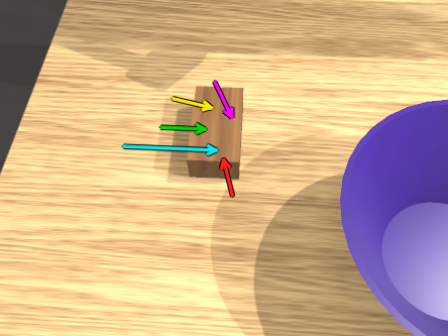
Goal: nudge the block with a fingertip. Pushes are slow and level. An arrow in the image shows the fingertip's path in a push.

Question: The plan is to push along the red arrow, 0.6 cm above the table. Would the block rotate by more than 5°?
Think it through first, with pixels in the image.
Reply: The push goes from (232, 195) to (223, 159).
In the image, it goes mostly up.
The center of mass is at (217, 131). Projected to the push's height, it's at (217, 136).
The push's line passes through the center of mass.
Pushing up, through the center of mass, slides it with almost no turn.
Answer: No.
